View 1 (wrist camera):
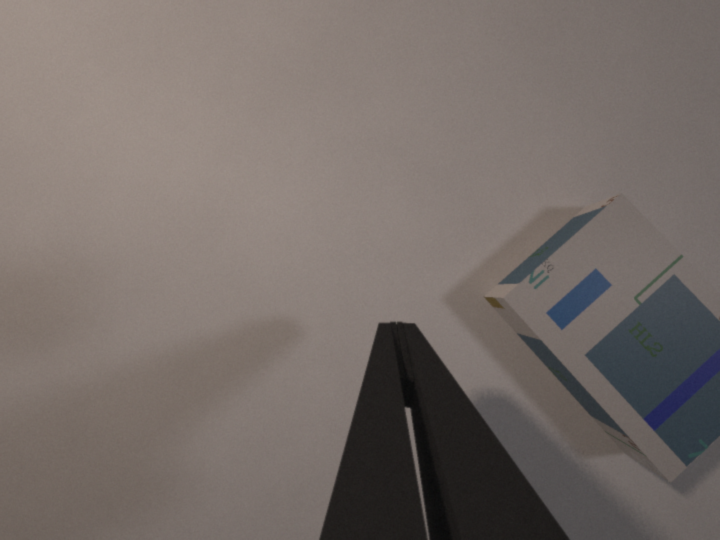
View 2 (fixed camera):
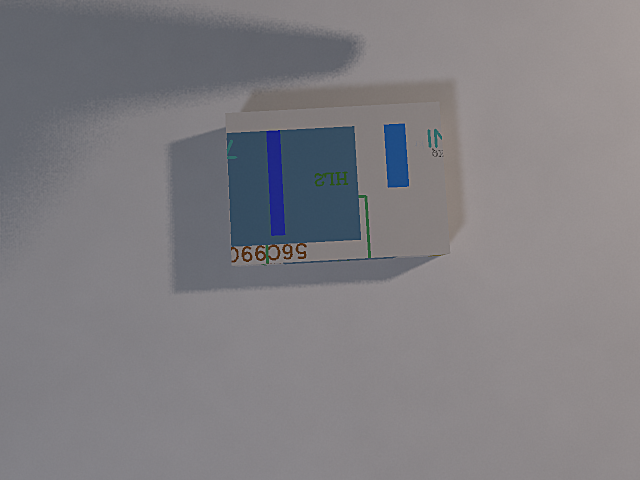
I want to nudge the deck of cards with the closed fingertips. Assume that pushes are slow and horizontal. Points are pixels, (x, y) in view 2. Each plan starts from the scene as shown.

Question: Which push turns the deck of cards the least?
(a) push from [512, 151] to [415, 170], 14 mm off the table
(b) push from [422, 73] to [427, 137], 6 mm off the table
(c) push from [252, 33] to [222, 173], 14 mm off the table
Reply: (a)

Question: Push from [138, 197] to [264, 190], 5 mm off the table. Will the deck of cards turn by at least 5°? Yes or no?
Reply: No

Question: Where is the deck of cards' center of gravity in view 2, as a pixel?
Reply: [336, 186]
